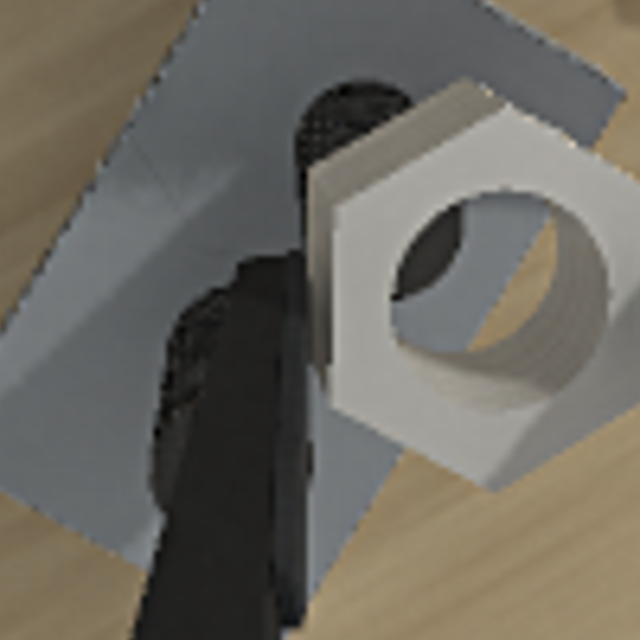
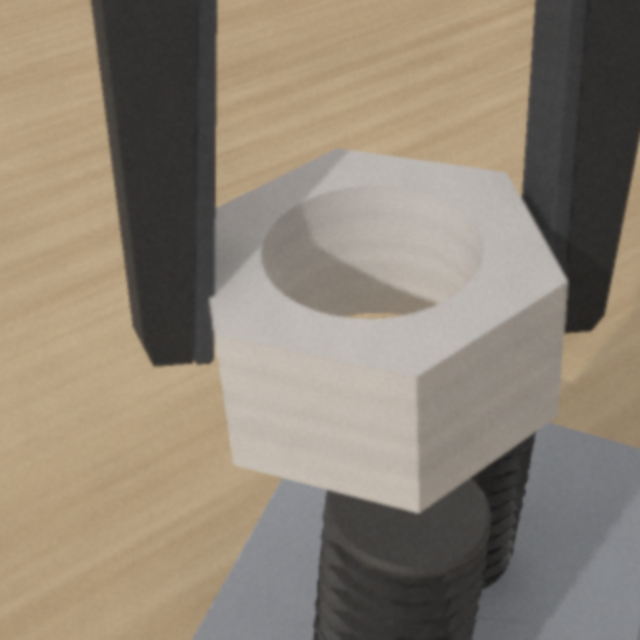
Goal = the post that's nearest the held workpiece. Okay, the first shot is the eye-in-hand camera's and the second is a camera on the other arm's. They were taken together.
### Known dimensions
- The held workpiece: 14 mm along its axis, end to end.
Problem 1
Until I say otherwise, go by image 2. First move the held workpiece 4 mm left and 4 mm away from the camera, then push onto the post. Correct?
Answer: No. That move goes the wrong way. Swing the held workpiece's back end 6° right and 3° away from the camera, pivoting on its leading end. Shift the held workpiece 4 mm right and 4 mm away from the camera. Then push it straight on.

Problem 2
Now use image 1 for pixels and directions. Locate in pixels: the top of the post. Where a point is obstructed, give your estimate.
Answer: (384, 223)

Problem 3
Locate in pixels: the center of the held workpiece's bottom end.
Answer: (458, 253)

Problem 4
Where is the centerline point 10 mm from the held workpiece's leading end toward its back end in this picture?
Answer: (489, 287)

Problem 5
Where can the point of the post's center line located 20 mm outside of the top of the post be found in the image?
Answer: (403, 289)

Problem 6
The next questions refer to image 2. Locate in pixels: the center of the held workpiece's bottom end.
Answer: (377, 378)

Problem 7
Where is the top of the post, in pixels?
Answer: (407, 505)

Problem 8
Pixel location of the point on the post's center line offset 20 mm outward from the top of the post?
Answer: (428, 336)

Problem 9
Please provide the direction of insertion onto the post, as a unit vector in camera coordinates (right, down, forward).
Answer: [-0.01, 0.85, 0.53]

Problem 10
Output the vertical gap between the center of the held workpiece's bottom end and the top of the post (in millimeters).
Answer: 18

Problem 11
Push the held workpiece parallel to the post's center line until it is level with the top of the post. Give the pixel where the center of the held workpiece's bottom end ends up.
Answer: (362, 528)

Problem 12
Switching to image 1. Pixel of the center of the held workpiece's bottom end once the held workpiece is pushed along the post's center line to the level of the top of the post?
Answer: (435, 199)

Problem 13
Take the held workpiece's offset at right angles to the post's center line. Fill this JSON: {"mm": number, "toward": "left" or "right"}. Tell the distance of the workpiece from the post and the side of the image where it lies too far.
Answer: {"mm": 5, "toward": "right"}
